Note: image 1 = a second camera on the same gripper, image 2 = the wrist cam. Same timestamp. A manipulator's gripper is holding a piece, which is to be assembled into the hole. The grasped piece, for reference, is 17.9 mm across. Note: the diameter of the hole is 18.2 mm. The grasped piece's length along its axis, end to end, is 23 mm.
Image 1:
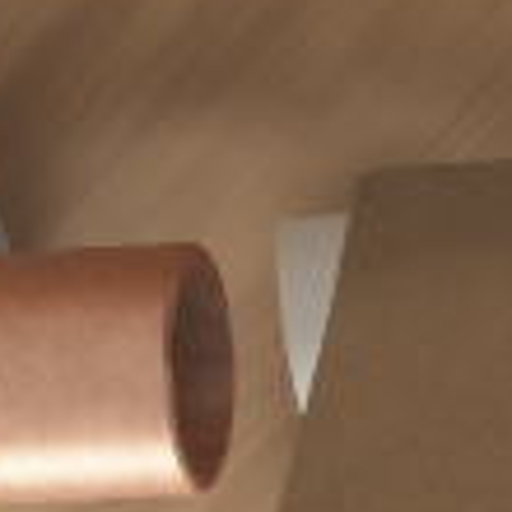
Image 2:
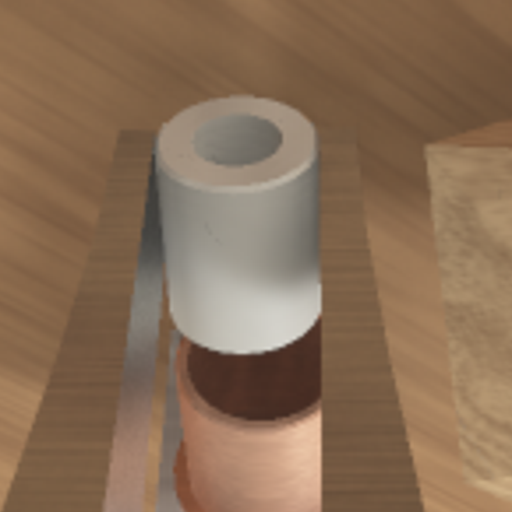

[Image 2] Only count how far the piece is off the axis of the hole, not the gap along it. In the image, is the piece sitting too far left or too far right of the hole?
Left

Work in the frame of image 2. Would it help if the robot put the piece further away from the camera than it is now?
No

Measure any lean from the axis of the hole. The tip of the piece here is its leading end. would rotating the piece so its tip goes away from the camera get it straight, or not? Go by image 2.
yes
